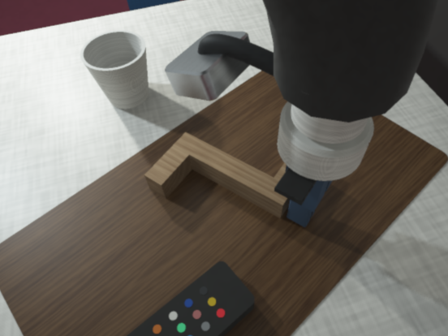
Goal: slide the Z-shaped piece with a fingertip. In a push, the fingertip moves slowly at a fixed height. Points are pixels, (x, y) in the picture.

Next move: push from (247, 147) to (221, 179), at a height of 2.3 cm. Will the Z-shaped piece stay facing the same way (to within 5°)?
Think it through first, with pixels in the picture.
In the picture, it goes mostly down.
The center of mass is at (230, 173). Projected to the push's height, it's at (230, 168).
The push's line passes through the center of mass.
Pushing down, through the center of mass, slides it with almost no turn.
Answer: Yes
